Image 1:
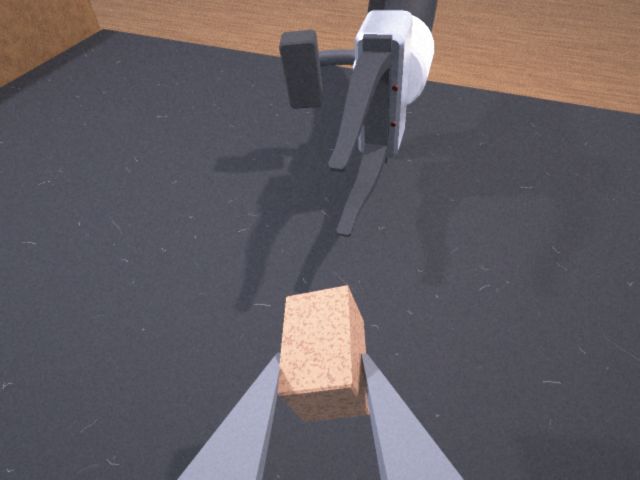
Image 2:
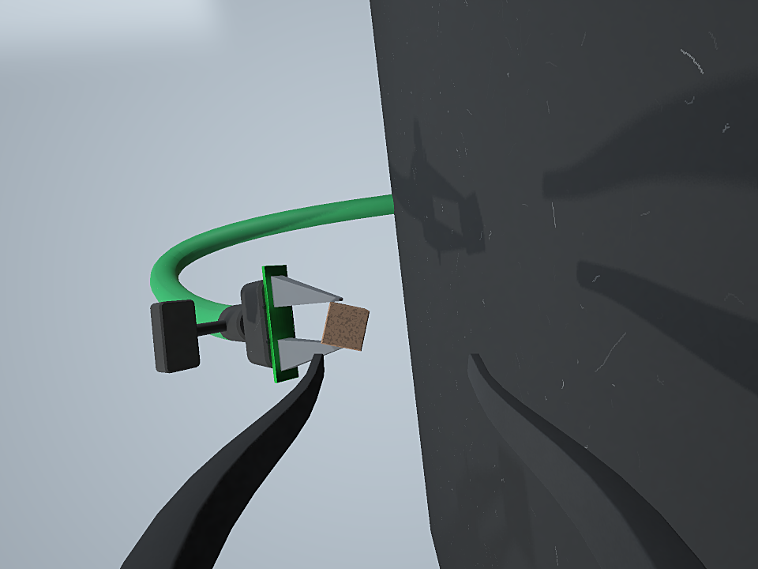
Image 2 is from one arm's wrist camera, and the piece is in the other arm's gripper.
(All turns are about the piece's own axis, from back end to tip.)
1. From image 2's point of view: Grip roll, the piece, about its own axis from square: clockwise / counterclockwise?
clockwise
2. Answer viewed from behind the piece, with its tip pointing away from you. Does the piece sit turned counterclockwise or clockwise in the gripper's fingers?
counterclockwise
